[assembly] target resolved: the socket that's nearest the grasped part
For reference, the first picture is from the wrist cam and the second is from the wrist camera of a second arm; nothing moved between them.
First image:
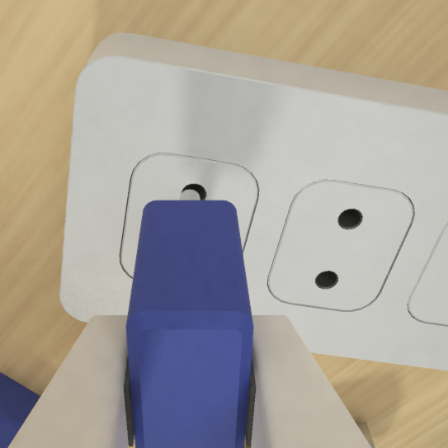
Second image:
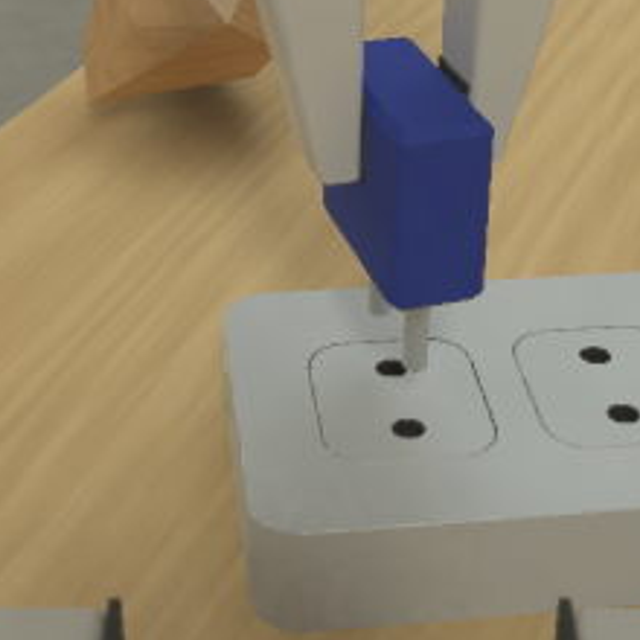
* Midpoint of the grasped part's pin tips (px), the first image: [189, 233]
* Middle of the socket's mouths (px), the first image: [186, 227]
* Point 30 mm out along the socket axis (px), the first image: [186, 310]
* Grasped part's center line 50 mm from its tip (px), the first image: [189, 422]
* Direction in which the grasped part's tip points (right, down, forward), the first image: [0.00, -0.50, 0.87]
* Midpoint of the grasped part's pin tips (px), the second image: [396, 338]
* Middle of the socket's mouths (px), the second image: [399, 397]
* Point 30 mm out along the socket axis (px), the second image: [405, 252]
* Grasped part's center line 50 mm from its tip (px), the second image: [405, 80]
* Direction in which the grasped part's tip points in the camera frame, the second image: [-0.01, 0.87, 0.50]
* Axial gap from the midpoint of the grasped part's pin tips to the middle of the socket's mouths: 9.6 mm
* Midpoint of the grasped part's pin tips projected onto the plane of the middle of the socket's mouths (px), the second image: [395, 382]
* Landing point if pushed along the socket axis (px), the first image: [189, 211]

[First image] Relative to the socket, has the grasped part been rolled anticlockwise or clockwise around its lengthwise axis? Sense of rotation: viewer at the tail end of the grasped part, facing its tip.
Anticlockwise

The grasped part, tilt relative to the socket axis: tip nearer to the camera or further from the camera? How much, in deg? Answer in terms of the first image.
0 deg

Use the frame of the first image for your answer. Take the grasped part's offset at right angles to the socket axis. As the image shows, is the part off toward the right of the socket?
Yes

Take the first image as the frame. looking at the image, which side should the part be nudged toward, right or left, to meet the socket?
left

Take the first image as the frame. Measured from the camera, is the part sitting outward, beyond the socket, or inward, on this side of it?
Inward

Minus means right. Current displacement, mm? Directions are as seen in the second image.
0.9 mm

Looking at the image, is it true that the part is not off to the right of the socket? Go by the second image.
Yes
